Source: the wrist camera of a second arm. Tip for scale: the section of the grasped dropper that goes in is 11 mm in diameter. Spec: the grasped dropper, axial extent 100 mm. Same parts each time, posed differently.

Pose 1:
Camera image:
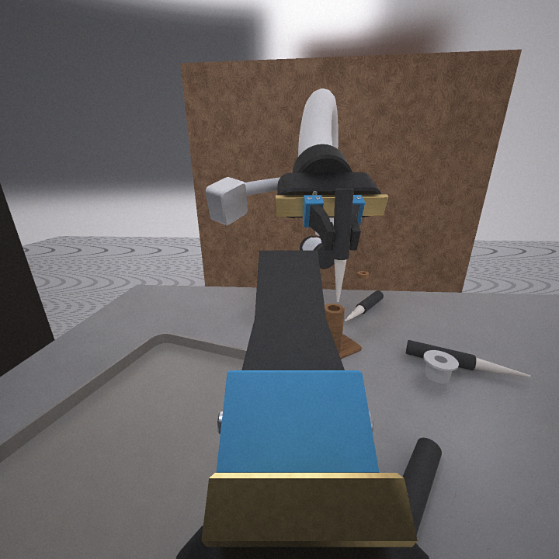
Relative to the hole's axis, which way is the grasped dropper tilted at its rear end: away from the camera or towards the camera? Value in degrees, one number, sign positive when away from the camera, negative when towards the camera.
3
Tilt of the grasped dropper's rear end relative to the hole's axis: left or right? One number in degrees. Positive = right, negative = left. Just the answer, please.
-1
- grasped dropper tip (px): [337, 301]
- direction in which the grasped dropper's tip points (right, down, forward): [0.01, 0.95, 0.31]

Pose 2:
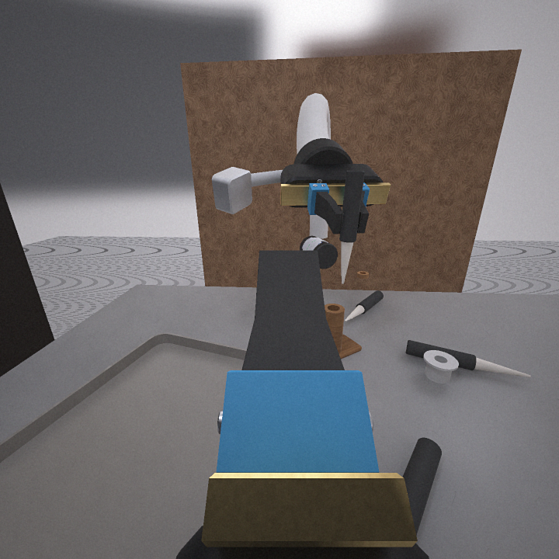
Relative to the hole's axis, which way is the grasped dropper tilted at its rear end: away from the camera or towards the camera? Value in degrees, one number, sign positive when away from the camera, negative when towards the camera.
0
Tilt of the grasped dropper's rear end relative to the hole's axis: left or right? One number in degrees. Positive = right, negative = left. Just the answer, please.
2
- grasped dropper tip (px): [342, 283]
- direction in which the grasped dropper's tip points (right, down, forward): [-0.03, 0.93, 0.36]

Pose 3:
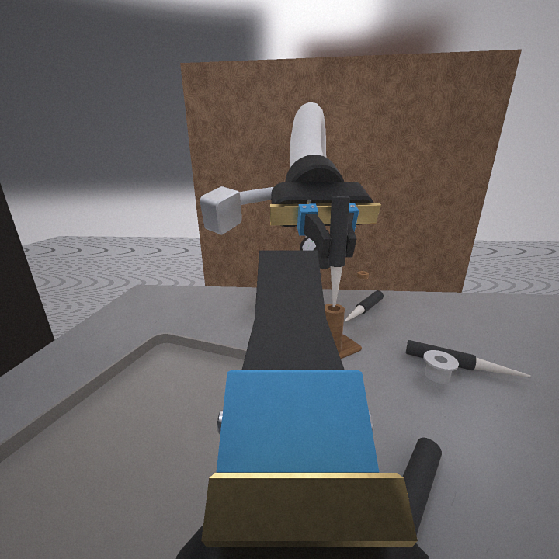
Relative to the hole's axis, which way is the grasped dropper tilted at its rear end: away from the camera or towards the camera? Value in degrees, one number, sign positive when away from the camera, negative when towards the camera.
1
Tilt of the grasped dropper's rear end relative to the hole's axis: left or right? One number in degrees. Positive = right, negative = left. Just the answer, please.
0
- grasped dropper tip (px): [334, 307]
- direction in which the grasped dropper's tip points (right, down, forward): [0.01, 0.94, 0.34]

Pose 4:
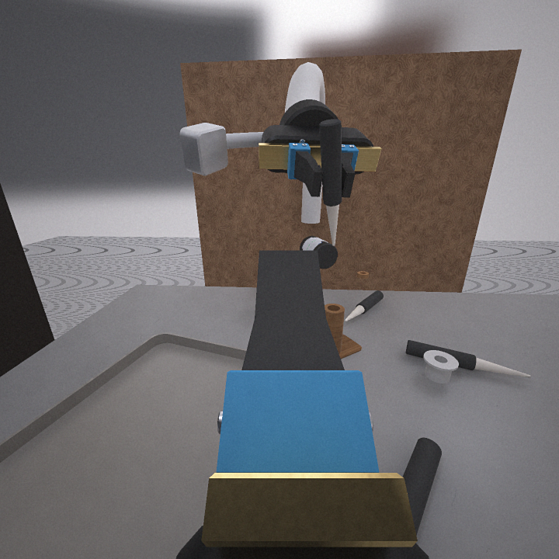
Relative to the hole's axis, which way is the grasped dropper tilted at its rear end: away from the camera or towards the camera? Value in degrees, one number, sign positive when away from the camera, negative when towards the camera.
-20
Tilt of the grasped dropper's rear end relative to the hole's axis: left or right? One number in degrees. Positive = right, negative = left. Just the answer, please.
-4
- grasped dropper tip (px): [333, 245]
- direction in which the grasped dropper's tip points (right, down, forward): [0.15, 0.76, 0.64]

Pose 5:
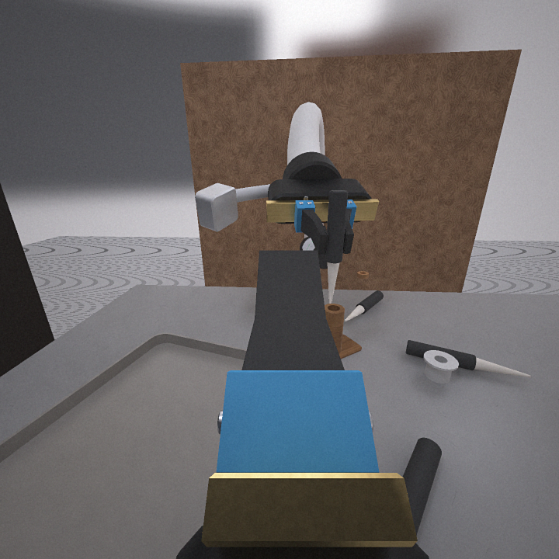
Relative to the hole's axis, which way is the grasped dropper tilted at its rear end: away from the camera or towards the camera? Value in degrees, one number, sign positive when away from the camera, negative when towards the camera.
-1
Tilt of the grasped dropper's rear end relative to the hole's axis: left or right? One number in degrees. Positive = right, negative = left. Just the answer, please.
1
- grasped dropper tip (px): [330, 303]
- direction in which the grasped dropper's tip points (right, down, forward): [0.00, 0.93, 0.38]

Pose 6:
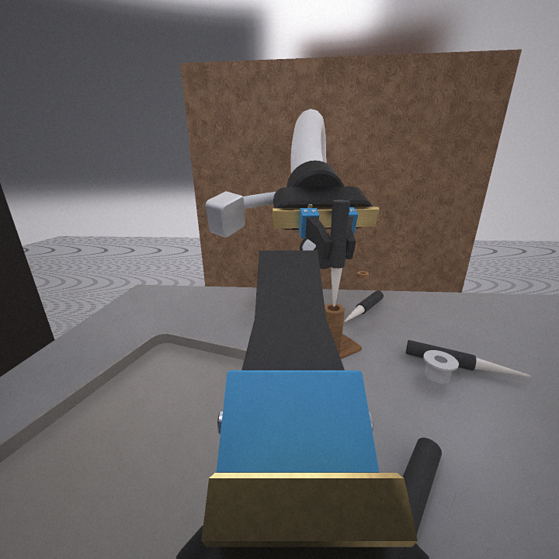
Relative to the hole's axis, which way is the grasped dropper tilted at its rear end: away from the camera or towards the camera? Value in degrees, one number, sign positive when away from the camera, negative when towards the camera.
0
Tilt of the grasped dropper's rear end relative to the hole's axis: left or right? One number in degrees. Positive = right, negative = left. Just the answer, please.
0
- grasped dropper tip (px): [333, 306]
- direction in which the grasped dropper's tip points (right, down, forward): [0.01, 0.93, 0.36]
